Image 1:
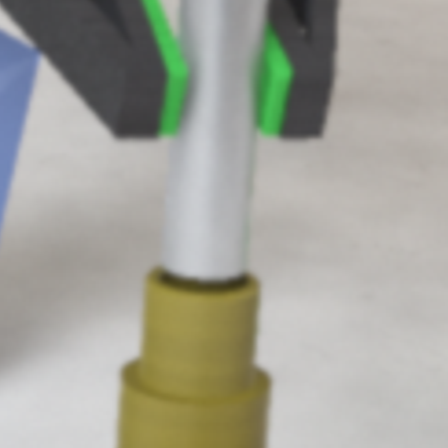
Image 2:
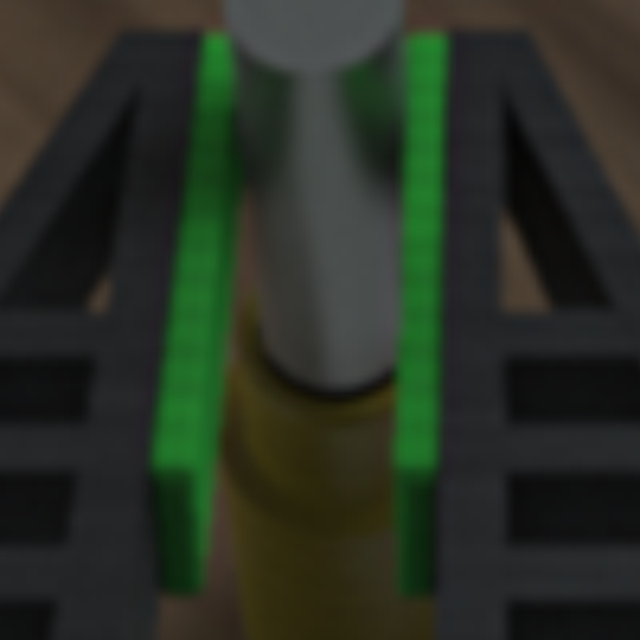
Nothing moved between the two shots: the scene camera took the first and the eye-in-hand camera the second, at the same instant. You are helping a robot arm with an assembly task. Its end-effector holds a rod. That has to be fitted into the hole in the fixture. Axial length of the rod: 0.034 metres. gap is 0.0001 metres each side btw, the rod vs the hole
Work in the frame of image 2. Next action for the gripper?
It's lined up and straight, so push it straight in.
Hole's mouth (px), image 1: (203, 278)
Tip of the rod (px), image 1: (204, 264)
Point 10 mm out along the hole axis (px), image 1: (209, 189)
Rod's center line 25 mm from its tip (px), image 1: (220, 40)
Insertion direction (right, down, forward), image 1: [-0.07, 0.98, 0.19]
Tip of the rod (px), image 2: (337, 318)
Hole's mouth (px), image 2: (339, 330)
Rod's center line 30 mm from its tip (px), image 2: (316, 36)
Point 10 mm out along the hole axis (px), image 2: (332, 245)
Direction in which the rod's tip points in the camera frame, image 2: [0.00, 0.60, 0.80]
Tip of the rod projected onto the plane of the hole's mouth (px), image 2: (338, 331)
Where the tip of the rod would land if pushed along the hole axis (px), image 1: (203, 278)
